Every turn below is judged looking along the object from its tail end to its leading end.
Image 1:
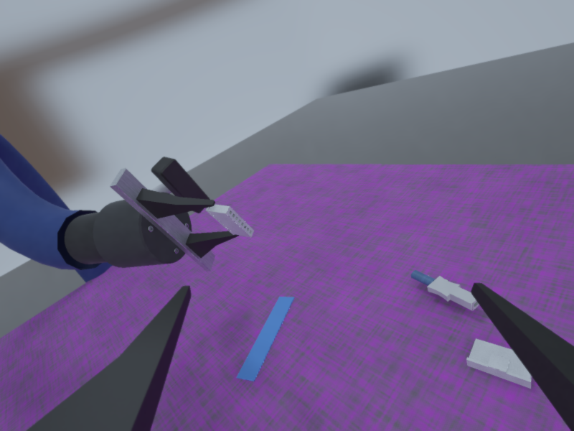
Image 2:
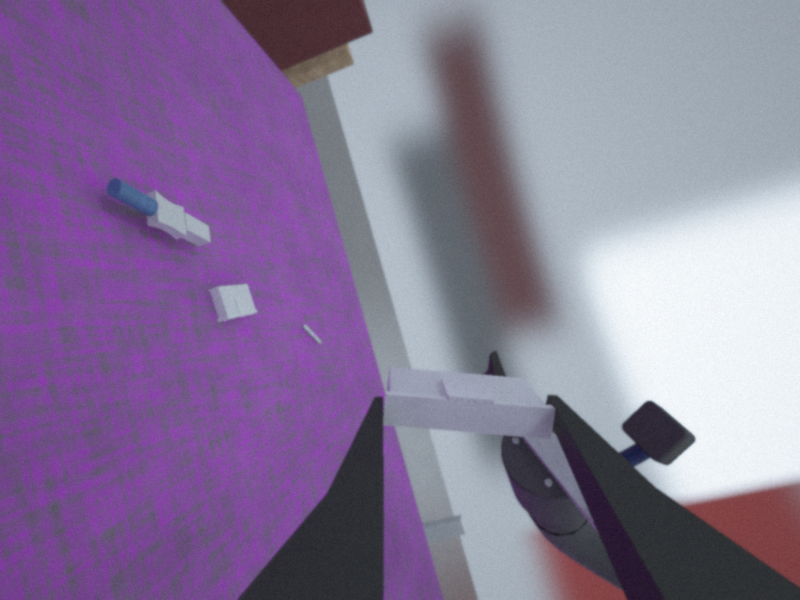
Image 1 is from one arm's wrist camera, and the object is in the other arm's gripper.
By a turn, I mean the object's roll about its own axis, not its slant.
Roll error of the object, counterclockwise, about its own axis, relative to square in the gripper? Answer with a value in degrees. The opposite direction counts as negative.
-5

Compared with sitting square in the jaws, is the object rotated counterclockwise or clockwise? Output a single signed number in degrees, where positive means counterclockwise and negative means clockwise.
-5
